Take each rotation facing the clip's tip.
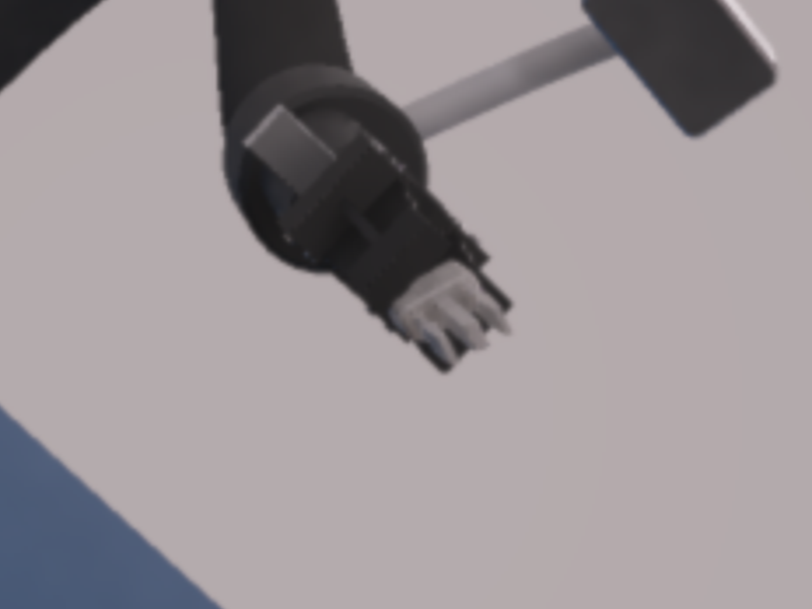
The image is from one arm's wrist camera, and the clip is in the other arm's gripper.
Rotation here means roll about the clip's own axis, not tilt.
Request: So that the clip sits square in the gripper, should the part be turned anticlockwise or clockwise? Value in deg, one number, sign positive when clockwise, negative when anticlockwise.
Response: -19.3
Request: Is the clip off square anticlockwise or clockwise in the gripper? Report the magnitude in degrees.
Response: 19.3° clockwise
